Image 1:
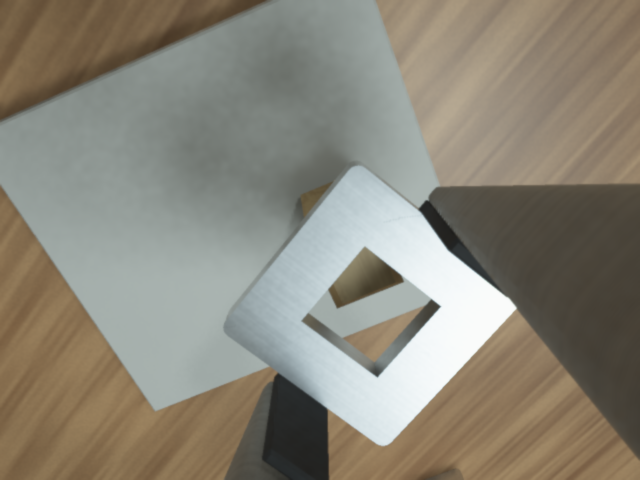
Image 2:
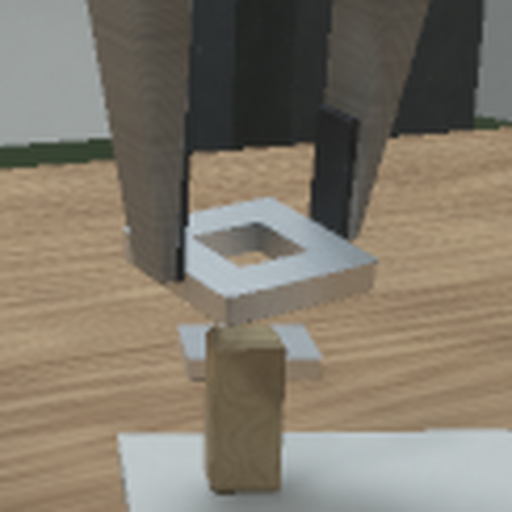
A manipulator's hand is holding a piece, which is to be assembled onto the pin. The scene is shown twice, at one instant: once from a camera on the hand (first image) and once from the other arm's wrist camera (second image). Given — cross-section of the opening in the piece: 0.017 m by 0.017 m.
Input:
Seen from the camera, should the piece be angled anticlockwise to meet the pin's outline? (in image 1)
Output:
No
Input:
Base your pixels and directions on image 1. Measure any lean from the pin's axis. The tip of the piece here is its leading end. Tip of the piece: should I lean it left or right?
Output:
Left.
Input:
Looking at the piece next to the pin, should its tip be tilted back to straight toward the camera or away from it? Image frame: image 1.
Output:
Its tip should be tilted back toward the camera.
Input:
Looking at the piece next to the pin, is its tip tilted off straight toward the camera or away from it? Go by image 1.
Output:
Its tip is tilted off away from the camera.
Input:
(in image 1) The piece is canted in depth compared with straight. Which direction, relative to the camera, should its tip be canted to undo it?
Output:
Toward the camera
